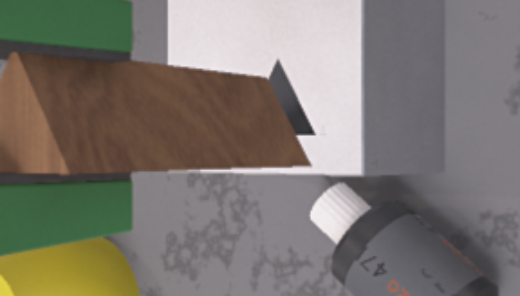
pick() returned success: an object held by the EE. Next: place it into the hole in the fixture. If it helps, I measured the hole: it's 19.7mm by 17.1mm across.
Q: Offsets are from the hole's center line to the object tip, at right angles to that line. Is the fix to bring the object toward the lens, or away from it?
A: Away from the lens, 20 mm.
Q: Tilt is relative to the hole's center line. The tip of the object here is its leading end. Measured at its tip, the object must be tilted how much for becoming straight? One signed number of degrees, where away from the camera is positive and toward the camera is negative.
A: -5°
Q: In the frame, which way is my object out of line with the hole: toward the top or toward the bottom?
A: bottom
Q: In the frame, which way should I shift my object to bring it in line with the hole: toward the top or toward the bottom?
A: top
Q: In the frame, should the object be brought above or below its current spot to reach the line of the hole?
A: Above
